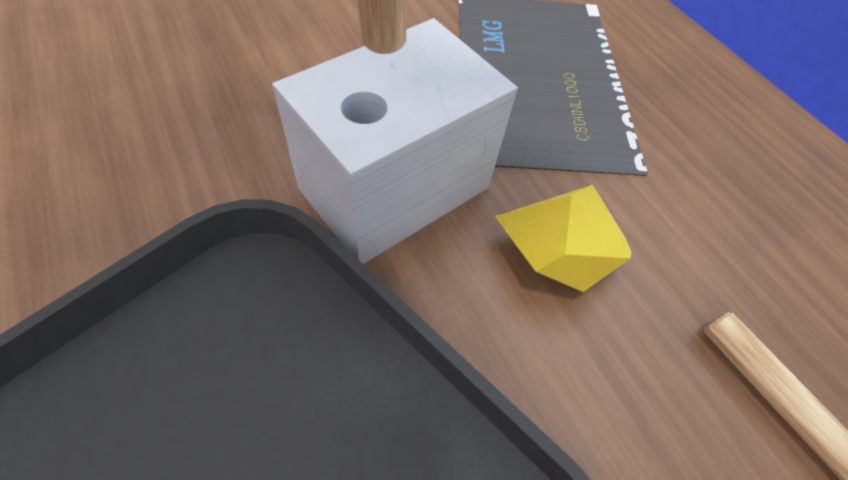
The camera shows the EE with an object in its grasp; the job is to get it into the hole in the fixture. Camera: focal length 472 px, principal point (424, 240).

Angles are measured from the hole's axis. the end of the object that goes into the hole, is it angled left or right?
right
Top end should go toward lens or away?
away
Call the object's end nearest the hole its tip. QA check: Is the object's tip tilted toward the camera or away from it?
The tip is tilted 10° away from the camera.
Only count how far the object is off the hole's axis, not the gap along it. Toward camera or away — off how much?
2.1 mm toward the camera.
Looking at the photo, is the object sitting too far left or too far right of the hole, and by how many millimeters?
Too far right, 4.1 mm
